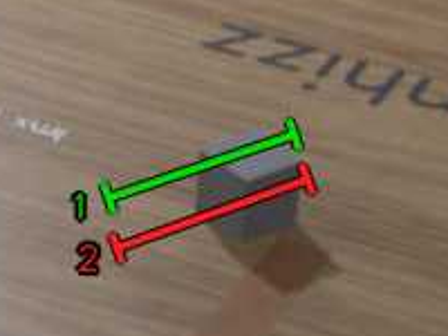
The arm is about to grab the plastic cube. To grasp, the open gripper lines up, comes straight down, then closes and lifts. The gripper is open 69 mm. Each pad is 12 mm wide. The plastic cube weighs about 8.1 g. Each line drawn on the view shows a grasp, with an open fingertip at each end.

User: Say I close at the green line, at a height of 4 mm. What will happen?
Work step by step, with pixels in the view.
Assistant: Open fingertips: (108, 198) and (294, 134)
Way in: clear.
Between the pads: nothing. They close 7 mm to the side of it.
Answer: The fingers miss it, and close on air.
